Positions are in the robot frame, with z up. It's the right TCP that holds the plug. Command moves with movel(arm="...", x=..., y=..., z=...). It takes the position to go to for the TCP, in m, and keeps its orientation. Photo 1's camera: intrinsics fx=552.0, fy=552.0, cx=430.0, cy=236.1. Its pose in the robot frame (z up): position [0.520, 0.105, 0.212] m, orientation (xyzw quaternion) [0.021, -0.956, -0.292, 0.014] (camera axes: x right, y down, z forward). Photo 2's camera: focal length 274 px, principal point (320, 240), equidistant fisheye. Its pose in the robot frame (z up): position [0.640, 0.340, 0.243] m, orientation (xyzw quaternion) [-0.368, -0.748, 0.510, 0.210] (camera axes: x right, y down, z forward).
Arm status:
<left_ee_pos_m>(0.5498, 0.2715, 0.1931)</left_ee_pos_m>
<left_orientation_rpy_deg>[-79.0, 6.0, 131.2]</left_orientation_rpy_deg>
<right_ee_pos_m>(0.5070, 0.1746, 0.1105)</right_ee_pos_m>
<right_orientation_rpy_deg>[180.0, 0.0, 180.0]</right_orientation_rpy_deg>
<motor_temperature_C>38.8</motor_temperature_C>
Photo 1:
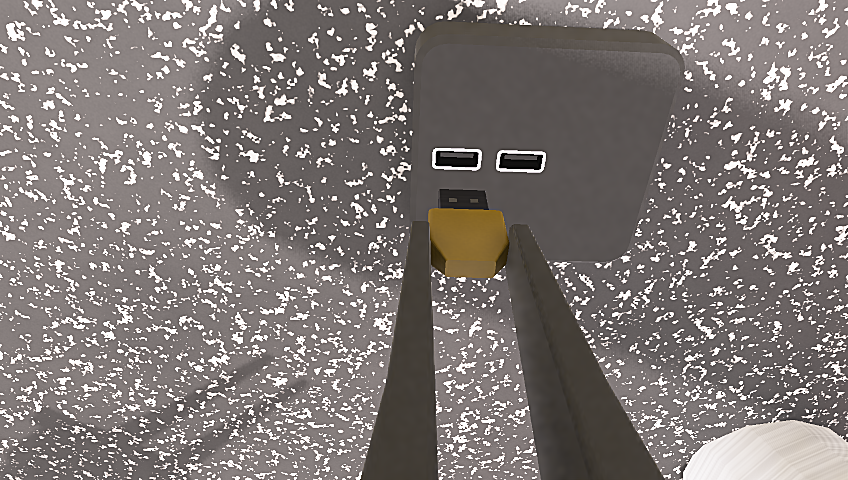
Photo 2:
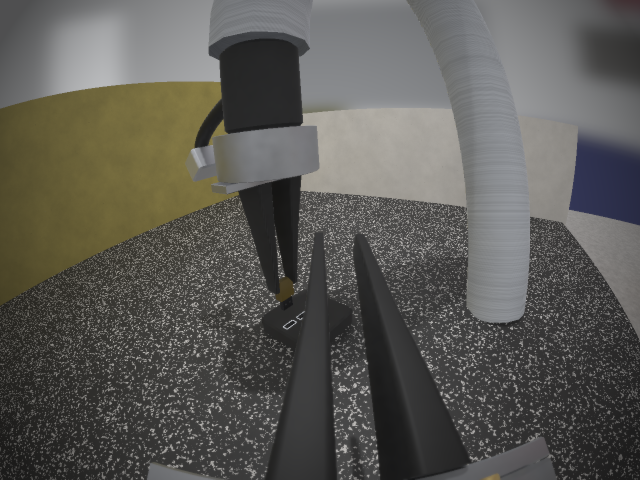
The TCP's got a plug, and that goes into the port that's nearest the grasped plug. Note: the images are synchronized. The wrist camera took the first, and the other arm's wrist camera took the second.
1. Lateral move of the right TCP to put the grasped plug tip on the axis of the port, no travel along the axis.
movel(arm="right", x=0.5070, y=0.1746, z=0.1105)
